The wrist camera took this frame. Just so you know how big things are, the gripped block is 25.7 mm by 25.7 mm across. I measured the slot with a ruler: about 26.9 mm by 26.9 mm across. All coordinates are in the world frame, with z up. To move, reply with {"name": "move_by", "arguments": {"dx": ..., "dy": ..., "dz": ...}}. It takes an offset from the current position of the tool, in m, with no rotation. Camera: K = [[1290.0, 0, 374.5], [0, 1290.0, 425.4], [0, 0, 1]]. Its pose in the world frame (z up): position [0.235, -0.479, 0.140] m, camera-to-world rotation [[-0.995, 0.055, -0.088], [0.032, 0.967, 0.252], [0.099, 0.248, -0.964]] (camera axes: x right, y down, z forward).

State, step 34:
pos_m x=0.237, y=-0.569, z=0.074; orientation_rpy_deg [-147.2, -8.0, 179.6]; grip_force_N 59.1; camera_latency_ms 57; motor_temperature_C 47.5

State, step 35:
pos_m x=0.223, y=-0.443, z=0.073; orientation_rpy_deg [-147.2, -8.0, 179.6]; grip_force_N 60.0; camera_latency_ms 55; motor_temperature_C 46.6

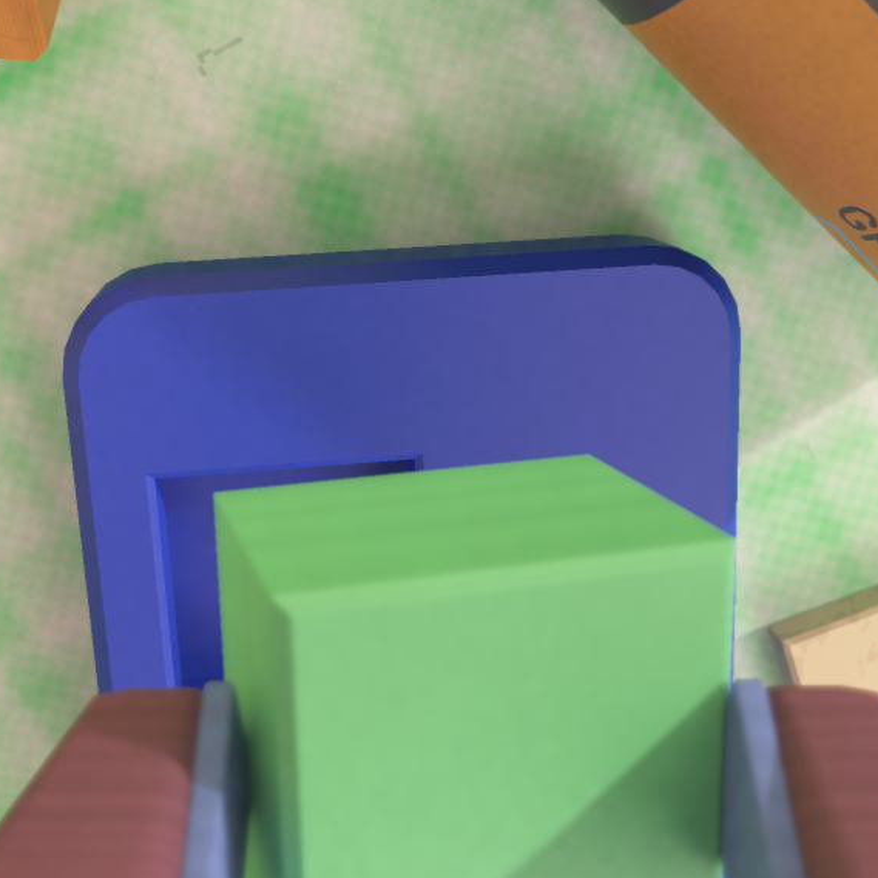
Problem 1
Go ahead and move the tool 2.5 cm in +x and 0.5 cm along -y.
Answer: {"name": "move_by", "arguments": {"dx": 0.025, "dy": -0.005, "dz": 0.000}}
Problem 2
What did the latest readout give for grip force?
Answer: 60.0 N
